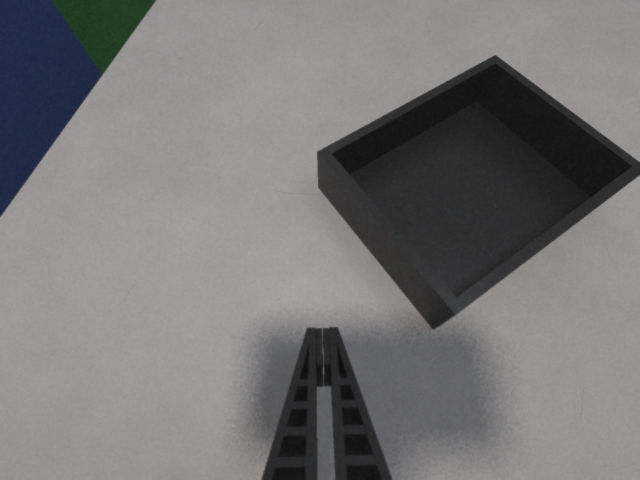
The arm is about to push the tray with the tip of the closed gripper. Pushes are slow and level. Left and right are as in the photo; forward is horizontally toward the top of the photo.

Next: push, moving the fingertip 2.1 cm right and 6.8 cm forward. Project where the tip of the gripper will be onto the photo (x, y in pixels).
(373, 164)

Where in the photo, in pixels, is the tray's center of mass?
(463, 184)

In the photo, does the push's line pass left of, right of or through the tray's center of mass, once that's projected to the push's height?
Left of it

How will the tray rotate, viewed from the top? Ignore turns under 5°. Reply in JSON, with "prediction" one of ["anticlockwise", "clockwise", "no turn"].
{"prediction": "clockwise"}
